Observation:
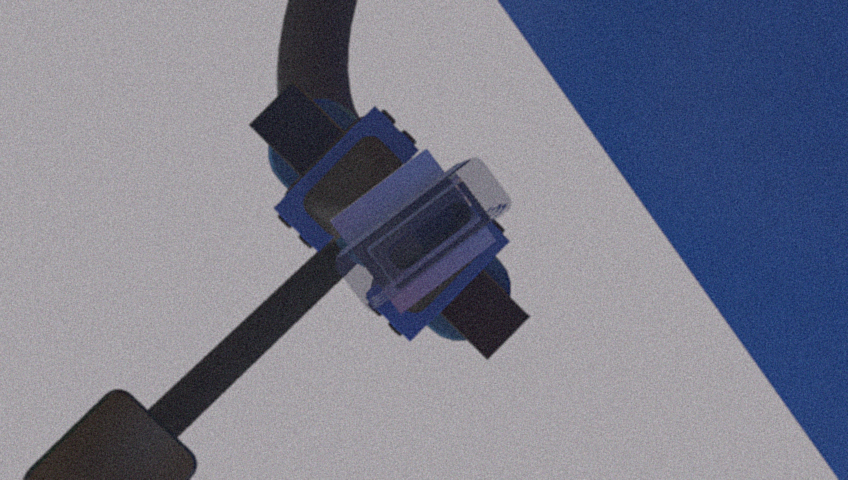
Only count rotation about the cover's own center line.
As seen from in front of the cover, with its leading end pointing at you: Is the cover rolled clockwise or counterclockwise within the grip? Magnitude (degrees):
Clockwise, 8°

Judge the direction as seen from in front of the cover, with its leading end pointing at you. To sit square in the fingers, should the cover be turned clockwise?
No

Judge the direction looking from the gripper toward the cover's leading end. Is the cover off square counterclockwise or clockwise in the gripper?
Counterclockwise
